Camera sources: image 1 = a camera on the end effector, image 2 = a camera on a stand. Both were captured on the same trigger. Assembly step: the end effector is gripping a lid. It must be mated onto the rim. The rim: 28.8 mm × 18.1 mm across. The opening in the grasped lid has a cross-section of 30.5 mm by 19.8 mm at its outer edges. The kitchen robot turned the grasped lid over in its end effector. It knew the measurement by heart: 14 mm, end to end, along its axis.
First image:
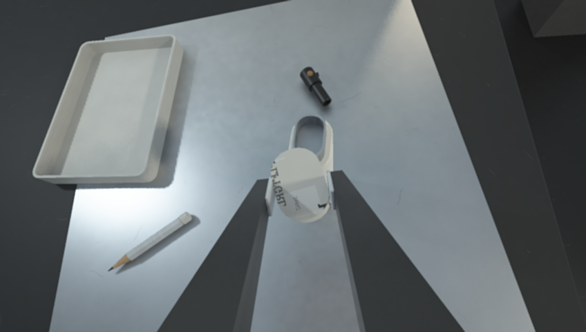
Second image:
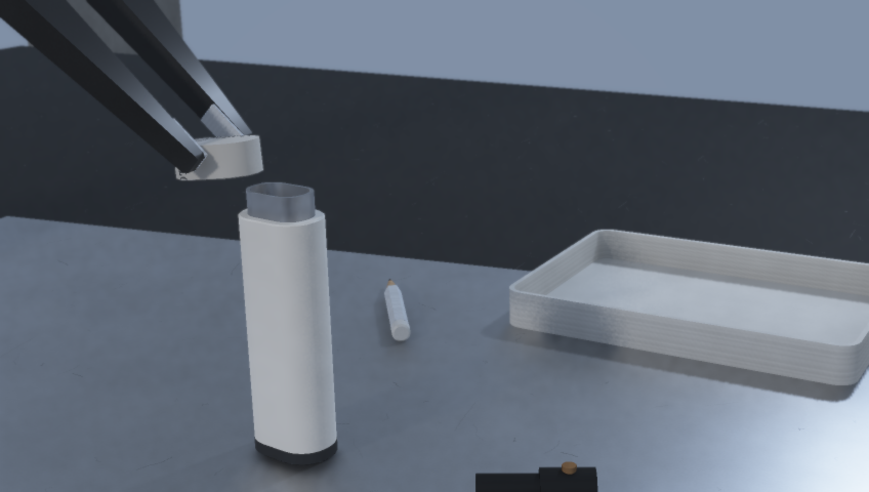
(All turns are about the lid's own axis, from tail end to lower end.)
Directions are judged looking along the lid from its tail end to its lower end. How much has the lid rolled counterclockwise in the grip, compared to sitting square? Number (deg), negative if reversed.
10

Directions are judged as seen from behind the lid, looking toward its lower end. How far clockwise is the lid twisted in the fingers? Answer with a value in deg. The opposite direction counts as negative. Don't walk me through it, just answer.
-10

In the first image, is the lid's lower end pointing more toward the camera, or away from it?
away

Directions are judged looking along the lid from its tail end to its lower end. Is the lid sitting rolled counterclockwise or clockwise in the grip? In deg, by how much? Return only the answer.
10 degrees counterclockwise
